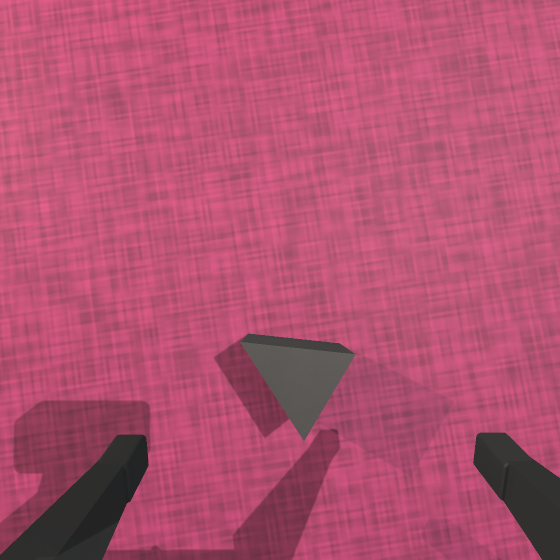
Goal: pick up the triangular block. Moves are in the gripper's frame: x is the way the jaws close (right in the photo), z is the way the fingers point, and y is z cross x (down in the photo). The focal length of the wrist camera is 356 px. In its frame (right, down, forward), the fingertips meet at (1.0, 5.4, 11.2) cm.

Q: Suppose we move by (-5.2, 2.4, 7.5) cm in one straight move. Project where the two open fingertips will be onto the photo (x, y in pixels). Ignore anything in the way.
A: (104, 396) and (296, 395)

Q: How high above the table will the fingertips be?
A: 1.0 cm

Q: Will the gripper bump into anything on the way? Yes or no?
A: Yes
